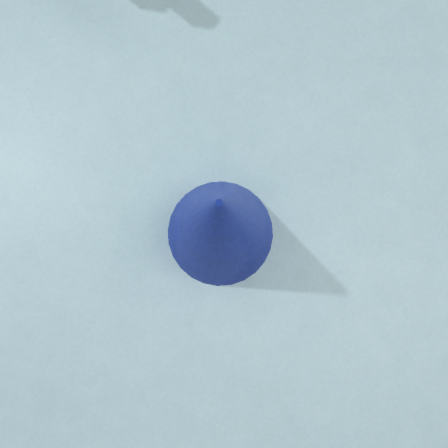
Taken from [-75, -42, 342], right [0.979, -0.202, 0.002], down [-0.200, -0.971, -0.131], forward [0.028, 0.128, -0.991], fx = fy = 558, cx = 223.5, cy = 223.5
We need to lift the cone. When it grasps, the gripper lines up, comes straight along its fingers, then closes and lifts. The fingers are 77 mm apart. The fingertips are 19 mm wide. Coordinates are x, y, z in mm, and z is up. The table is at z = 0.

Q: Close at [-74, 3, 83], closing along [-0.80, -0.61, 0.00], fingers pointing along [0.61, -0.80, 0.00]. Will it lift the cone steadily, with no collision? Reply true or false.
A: false
